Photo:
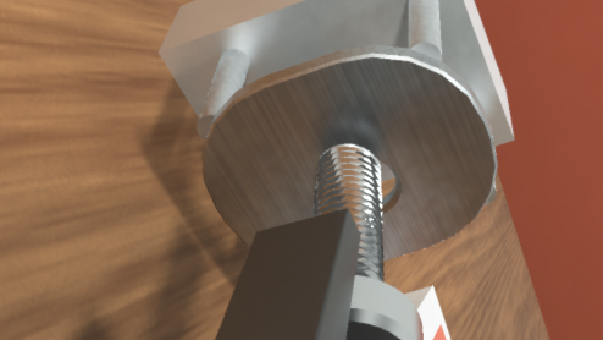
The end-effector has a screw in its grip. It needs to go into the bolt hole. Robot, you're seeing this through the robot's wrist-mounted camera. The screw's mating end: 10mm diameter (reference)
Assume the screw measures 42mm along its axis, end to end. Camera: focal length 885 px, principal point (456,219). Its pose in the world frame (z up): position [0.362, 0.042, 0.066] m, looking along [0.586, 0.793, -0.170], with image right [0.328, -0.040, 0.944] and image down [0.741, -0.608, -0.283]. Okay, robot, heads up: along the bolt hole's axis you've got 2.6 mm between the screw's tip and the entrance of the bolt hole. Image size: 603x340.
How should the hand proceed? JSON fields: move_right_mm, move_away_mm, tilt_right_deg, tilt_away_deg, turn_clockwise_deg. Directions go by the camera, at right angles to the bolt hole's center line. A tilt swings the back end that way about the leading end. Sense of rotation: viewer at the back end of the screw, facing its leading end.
{"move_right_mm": 2.5, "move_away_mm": 5.0, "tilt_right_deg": -2, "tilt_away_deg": 1, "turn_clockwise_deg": 0}
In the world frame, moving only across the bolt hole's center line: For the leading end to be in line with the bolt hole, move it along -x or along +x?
+x
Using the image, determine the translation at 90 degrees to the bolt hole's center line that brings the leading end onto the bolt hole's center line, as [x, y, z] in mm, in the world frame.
[5.6, 0.0, -0.1]
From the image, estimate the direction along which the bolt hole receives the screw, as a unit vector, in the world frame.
[-0.01, 1.00, 0.00]
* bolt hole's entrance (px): (363,187)
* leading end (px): (348,169)
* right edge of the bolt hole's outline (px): (395,190)
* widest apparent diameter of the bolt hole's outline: 66 px
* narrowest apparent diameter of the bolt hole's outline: 53 px
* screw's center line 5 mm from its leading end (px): (348,188)
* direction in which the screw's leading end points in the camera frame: [-0.08, -0.60, 0.79]
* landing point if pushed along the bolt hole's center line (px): (349,159)
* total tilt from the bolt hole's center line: 2°
